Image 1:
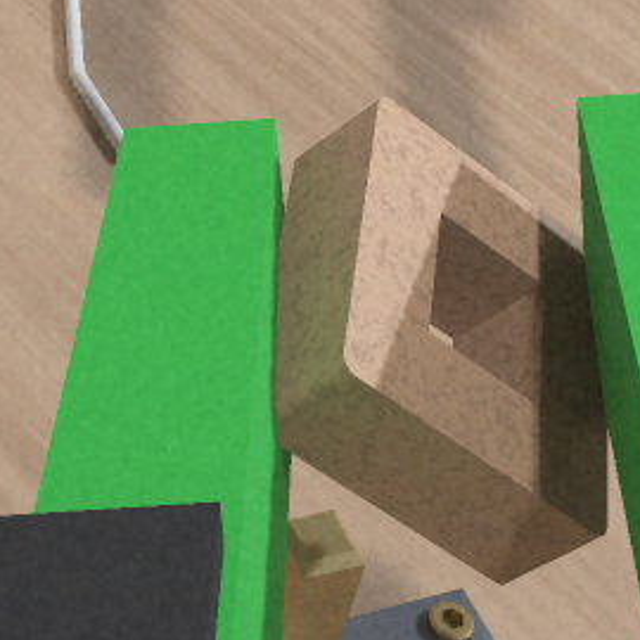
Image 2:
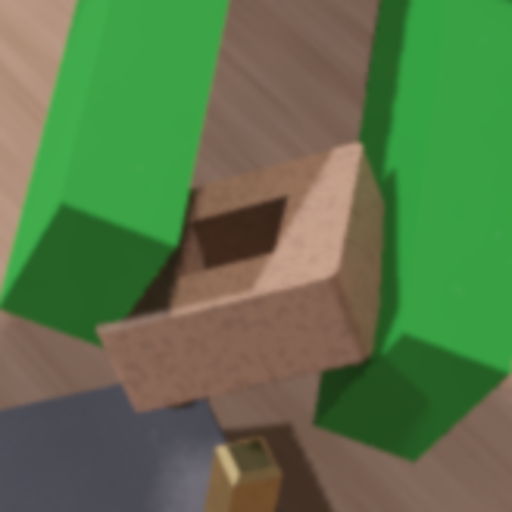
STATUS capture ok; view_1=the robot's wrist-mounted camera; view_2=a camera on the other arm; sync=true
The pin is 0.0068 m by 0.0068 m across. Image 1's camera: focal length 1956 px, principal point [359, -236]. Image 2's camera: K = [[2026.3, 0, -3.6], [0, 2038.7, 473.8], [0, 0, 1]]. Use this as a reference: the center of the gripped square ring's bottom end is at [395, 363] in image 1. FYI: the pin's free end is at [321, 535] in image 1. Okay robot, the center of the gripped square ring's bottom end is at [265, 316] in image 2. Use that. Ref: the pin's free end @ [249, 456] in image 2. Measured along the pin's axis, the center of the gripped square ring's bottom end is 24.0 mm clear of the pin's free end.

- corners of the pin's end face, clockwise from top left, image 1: [289, 521], [332, 511], [354, 549], [310, 560]
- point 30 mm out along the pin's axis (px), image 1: [398, 292]
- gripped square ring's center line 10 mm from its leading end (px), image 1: [474, 316]
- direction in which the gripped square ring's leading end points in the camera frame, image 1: [-0.67, 0.56, 0.50]
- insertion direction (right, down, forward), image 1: [-0.23, 0.88, 0.42]
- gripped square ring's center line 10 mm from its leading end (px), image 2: [236, 249]
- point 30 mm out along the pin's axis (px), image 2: [281, 297]
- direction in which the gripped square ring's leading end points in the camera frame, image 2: [0.41, 0.76, 0.50]
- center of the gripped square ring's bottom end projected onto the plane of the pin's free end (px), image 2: [241, 441]
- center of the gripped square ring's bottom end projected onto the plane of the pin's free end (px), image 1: [334, 556]

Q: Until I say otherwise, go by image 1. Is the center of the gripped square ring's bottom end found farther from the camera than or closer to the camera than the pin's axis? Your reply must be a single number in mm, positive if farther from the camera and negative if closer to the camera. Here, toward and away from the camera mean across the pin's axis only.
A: -2

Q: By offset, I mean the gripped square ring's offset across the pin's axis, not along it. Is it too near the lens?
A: Yes

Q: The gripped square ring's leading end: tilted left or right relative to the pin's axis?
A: left

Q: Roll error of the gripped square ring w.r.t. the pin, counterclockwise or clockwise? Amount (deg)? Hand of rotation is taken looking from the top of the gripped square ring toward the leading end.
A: 28 degrees clockwise

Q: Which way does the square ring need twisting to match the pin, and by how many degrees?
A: Counterclockwise, 28°

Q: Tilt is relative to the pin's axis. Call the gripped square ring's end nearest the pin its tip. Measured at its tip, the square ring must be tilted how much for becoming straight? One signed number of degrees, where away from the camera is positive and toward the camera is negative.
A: -7°

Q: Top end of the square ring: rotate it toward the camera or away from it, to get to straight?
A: Away

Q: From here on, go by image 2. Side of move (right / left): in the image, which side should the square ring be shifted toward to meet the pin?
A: Right

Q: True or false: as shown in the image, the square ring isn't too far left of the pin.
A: False
